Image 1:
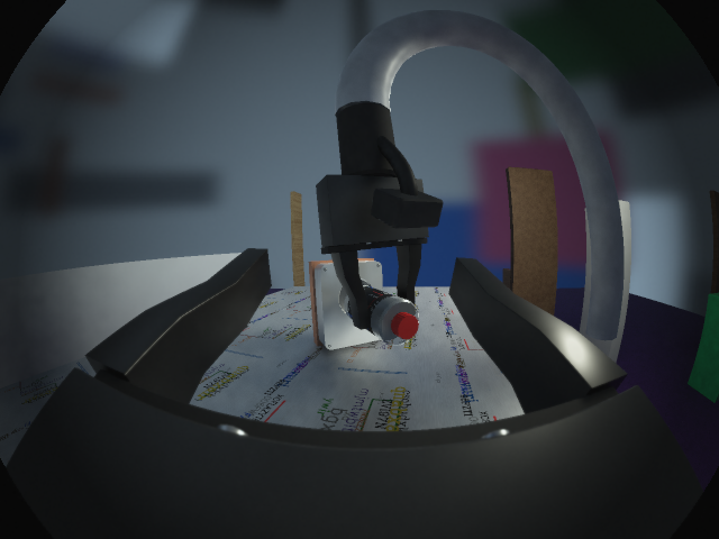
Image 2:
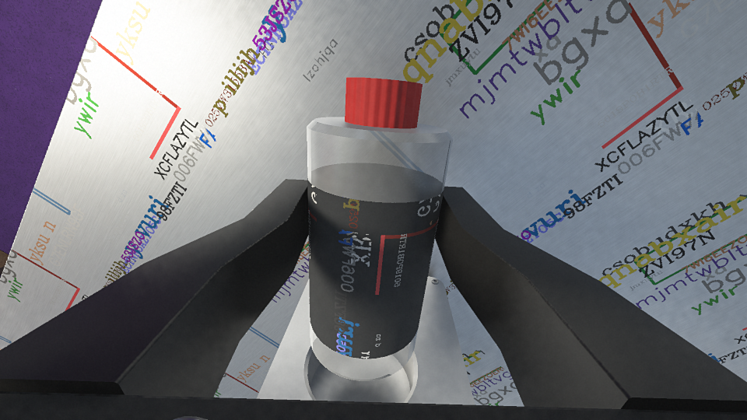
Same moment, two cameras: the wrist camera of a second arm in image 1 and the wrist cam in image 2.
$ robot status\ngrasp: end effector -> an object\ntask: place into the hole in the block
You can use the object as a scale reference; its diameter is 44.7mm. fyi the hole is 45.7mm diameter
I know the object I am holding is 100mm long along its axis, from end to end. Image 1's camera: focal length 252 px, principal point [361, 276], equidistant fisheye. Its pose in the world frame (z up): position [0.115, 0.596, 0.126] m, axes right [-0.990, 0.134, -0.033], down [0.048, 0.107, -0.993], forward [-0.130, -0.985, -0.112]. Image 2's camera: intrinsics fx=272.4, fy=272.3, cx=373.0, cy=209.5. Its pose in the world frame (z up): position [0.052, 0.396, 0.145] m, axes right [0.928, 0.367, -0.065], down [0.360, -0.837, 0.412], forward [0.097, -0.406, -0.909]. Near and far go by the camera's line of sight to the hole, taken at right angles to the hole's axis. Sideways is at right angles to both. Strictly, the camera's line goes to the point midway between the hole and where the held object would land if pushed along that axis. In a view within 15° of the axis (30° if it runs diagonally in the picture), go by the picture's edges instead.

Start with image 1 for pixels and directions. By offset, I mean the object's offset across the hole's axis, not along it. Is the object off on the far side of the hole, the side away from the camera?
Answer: Yes

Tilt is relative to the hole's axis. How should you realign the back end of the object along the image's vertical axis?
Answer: Tilt it up

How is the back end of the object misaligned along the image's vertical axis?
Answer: Tilted down
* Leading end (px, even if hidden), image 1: [360, 302]
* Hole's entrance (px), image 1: [356, 297]
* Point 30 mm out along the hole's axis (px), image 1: [368, 301]
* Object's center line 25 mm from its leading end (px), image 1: [370, 307]
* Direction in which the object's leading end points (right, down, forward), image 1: [-0.42, -0.13, 0.90]
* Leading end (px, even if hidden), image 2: [363, 334]
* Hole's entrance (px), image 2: [361, 361]
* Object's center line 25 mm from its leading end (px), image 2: [367, 287]
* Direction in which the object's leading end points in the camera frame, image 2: [-0.08, 0.92, 0.38]
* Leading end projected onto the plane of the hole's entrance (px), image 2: [362, 350]
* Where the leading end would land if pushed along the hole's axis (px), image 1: [357, 301]

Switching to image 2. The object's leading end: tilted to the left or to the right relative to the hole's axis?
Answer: Left

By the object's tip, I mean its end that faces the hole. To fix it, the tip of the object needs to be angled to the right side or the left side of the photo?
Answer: It needs to be angled to the right side.
